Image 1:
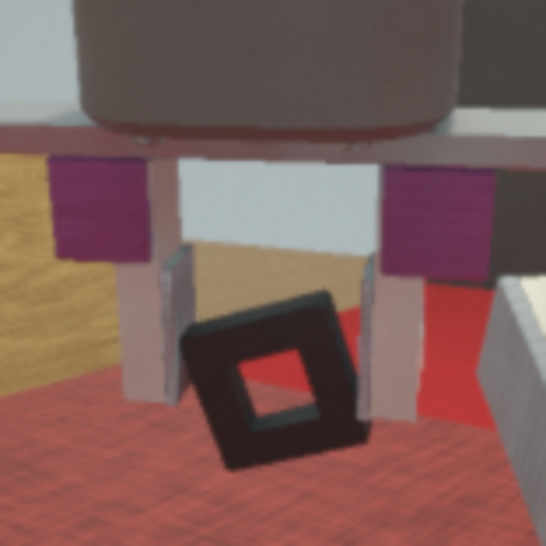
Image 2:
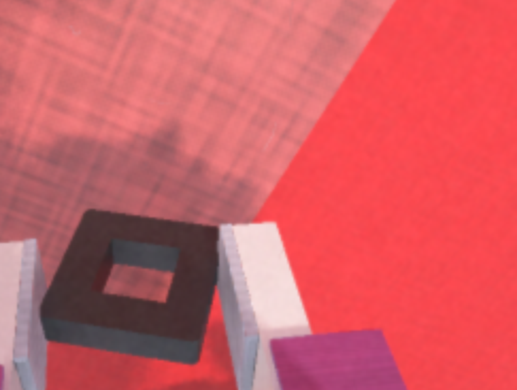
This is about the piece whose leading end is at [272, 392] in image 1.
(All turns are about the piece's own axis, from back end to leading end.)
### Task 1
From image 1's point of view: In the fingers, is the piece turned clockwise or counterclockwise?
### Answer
Counterclockwise

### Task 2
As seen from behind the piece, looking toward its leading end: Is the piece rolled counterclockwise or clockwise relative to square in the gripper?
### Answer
Clockwise

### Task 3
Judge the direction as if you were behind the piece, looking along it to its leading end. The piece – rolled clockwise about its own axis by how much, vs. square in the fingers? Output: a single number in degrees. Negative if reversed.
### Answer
18

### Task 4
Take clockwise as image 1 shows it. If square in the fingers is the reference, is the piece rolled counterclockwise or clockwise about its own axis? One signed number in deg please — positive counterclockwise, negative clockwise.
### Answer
18
